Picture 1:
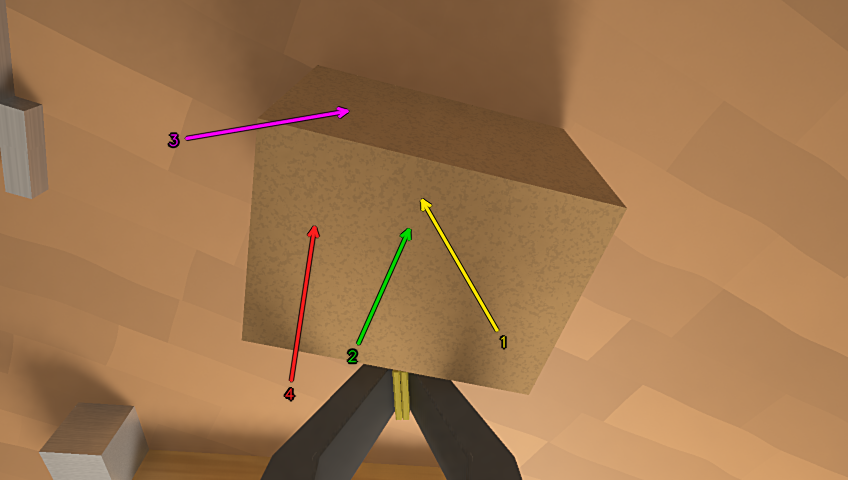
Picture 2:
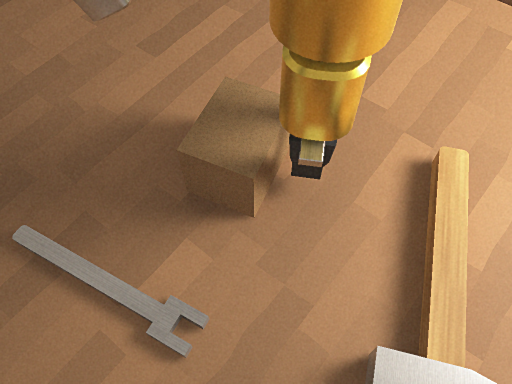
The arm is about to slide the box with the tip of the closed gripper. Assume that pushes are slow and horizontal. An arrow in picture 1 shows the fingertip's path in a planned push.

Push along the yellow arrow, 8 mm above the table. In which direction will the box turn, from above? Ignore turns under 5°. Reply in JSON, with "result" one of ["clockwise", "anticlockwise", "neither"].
{"result": "anticlockwise"}

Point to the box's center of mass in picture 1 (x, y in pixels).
(419, 223)
